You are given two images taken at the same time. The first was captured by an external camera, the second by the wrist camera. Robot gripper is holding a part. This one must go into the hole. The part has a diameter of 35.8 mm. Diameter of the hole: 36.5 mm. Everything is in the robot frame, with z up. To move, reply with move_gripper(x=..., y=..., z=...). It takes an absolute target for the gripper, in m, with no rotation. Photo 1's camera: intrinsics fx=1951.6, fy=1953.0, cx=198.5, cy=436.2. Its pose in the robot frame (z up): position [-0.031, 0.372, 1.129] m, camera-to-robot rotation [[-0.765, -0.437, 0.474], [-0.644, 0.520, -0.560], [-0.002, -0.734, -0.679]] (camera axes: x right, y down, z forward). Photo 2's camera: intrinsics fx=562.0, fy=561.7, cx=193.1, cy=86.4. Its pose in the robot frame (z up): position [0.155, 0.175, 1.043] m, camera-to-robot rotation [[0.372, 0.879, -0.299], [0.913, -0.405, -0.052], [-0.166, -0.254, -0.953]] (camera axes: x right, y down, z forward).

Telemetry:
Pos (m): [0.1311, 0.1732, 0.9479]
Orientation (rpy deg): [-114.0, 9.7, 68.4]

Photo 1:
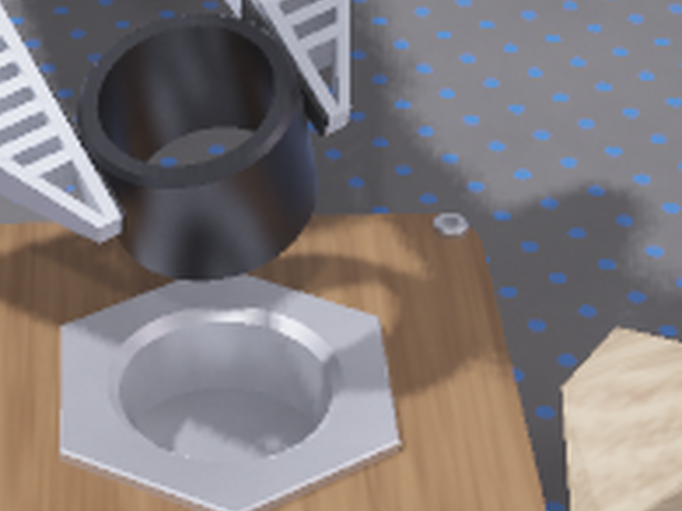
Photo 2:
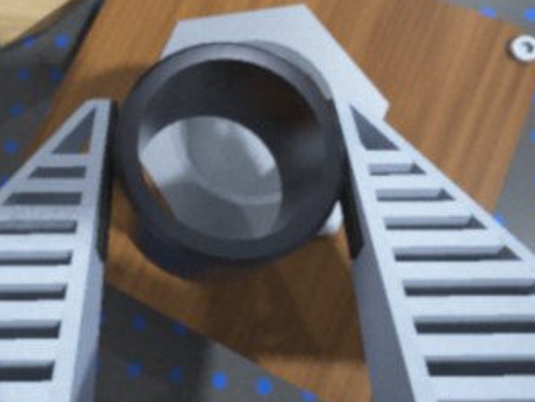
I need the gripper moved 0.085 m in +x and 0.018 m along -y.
move_gripper(x=0.2161, y=0.1552, z=0.9479)
